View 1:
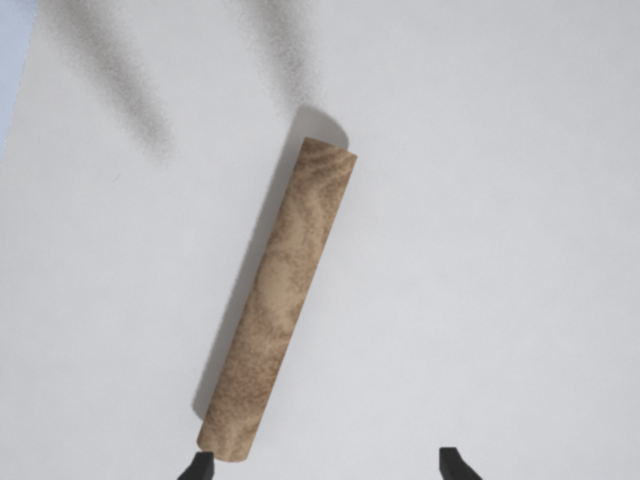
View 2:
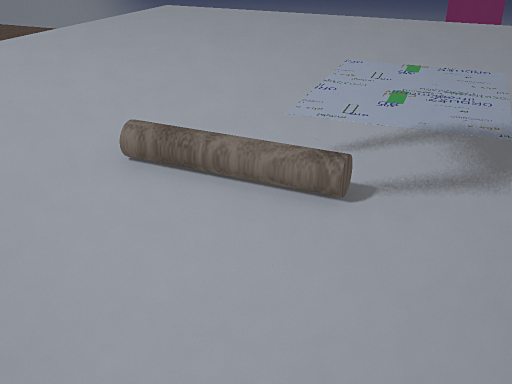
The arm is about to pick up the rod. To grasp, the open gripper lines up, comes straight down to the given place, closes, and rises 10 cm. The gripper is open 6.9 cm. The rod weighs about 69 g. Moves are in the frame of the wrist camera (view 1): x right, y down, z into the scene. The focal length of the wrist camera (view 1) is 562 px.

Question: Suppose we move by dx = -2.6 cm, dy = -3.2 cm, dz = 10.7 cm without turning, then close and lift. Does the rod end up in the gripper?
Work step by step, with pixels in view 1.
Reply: Open fingertips: [203, 314] and [342, 311]
Their height above the table: 3.3 cm
Way in: clear.
Between the pads: nothing. They close 0.4 cm short of it.
Answer: No.
